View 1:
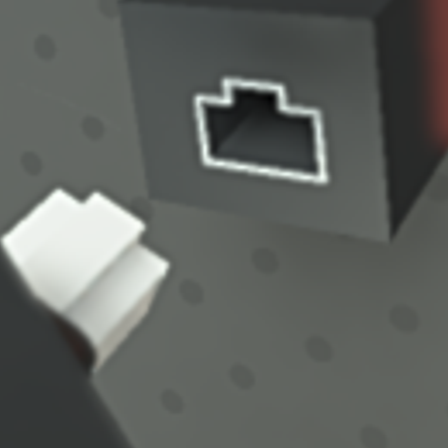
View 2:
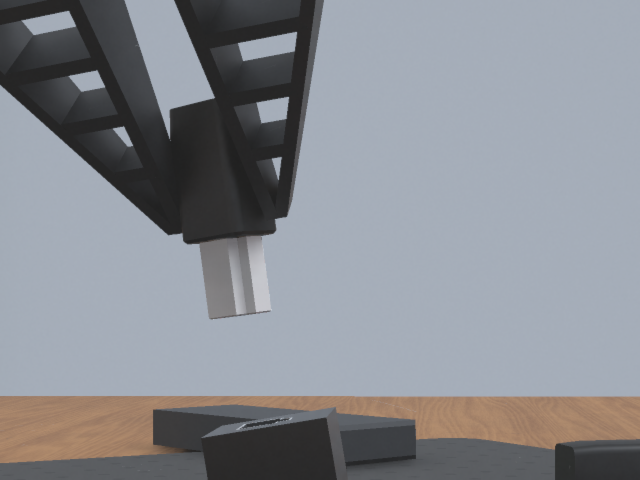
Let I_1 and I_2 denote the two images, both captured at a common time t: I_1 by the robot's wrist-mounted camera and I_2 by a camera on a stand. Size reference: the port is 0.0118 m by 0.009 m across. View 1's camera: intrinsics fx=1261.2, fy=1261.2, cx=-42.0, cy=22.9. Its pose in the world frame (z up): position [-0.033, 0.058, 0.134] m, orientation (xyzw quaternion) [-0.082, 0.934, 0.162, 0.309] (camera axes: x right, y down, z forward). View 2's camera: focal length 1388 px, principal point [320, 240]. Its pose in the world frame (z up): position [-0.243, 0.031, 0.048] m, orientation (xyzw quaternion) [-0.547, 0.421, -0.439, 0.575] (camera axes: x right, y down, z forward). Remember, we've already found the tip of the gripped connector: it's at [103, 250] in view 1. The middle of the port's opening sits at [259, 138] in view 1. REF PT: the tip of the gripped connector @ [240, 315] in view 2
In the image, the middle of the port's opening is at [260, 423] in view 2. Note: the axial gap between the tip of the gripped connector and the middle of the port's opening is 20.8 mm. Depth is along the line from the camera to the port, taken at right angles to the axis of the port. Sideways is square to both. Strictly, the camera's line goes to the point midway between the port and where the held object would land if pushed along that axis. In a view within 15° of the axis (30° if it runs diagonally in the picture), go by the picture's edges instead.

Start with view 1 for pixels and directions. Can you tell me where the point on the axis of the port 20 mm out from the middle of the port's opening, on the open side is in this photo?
[164, 247]
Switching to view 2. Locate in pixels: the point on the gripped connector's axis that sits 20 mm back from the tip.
[227, 213]
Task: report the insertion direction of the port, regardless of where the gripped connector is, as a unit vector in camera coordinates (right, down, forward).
[0.17, 0.98, -0.06]
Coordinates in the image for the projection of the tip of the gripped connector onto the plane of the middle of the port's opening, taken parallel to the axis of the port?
[258, 422]
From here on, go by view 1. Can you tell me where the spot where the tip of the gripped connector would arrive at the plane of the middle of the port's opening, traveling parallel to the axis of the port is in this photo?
[206, 139]
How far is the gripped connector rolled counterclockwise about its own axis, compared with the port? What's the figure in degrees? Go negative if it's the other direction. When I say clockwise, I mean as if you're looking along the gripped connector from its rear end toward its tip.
-28.4
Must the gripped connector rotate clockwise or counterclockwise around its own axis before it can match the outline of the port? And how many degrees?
28.4 degrees counterclockwise
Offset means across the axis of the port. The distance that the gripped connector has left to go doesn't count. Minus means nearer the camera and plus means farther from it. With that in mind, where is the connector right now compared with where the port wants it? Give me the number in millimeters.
+4.6 mm
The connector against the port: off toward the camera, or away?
away
